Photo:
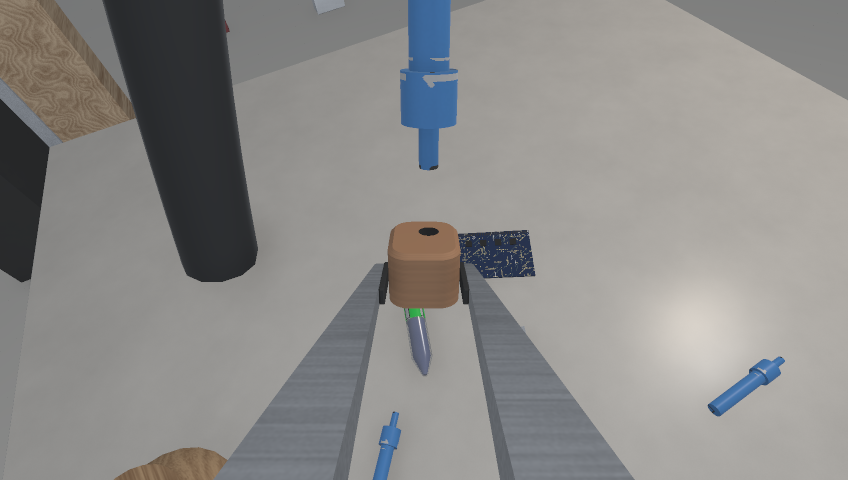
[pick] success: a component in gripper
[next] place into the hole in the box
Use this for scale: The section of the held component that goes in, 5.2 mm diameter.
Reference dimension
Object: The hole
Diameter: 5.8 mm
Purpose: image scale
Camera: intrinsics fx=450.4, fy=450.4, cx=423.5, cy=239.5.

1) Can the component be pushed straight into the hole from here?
Yes. It's lined up and straight, so slide it straight in.
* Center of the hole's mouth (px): (428, 231)
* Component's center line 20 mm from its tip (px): (428, 88)
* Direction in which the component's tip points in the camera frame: [0.00, 0.90, 0.43]
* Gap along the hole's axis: 18.7 mm
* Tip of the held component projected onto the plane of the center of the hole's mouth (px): (428, 231)
